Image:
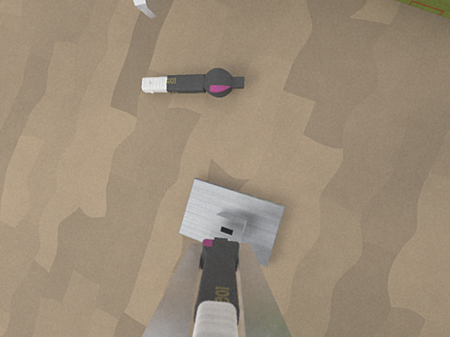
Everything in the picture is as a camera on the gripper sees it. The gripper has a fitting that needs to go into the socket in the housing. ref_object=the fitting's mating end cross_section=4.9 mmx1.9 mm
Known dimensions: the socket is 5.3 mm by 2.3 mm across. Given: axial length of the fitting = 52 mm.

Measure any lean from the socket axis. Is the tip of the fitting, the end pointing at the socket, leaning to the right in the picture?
No
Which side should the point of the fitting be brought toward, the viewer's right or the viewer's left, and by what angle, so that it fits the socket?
The viewer's right, 12°
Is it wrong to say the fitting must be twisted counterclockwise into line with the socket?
Yes
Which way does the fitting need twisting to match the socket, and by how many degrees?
Clockwise, 11°
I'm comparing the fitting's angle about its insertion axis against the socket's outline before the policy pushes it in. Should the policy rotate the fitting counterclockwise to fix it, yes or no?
No.
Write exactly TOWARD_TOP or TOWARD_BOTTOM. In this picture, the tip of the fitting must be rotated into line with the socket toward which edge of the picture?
TOWARD_BOTTOM
